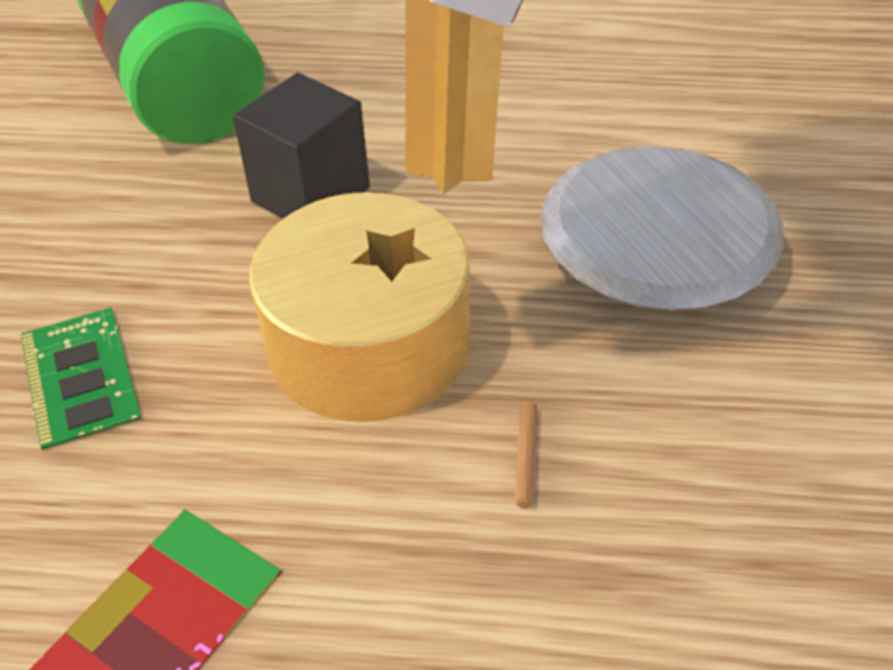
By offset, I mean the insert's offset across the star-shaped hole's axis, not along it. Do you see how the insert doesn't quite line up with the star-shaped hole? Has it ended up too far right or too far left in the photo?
It's ended up too far right.

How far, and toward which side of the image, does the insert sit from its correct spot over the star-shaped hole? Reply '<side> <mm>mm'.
right 20.8mm

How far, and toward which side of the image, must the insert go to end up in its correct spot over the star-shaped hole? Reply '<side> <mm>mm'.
left 20.8mm

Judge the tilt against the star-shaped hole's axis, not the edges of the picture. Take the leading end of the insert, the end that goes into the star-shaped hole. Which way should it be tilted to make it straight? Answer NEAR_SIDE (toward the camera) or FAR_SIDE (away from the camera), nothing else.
FAR_SIDE

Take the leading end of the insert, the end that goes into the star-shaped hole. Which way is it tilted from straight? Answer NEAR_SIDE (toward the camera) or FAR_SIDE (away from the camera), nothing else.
NEAR_SIDE

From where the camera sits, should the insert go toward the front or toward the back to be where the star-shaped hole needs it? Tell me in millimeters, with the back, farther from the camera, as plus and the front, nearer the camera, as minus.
+4.9 mm

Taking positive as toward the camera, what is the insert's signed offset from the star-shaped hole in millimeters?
+4.9 mm

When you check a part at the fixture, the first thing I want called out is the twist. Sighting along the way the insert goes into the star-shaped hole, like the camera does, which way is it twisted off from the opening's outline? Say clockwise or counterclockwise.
clockwise

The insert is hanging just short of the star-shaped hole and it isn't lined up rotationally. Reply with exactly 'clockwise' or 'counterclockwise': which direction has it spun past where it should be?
clockwise

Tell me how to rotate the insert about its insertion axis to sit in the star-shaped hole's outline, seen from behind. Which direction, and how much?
Counterclockwise, 11 degrees

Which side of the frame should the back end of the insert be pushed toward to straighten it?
Left
